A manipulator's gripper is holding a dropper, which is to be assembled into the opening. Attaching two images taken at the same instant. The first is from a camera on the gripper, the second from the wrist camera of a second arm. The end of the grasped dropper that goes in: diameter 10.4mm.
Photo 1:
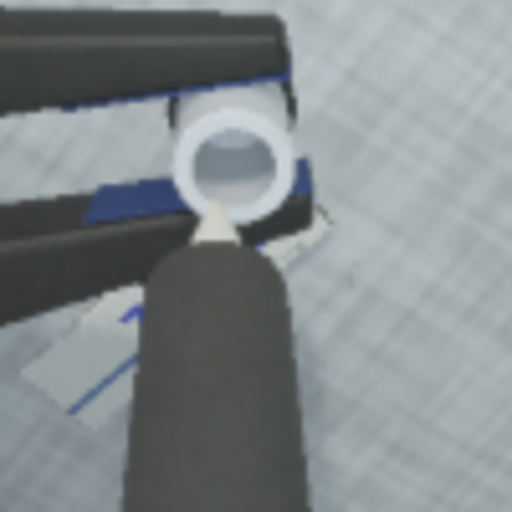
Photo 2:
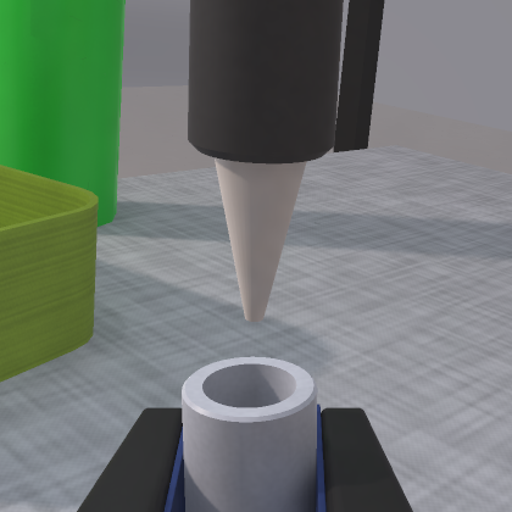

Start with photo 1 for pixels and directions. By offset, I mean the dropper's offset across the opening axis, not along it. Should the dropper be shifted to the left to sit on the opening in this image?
No
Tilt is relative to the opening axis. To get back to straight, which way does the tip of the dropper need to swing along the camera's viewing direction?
Away from the camera
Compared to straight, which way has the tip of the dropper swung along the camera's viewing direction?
Toward the camera
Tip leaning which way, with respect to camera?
Toward the camera.
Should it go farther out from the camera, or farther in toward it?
Farther in toward the camera, 1 mm.
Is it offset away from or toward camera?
Away
